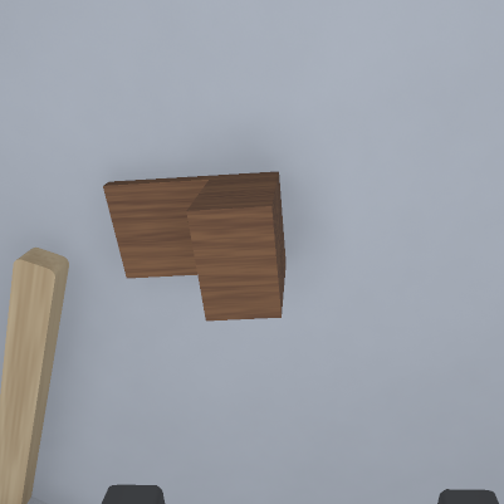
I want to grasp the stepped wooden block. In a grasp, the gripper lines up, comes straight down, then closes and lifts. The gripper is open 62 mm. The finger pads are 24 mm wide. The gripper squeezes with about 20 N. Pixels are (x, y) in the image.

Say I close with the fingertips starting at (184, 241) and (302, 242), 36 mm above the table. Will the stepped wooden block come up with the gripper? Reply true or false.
true
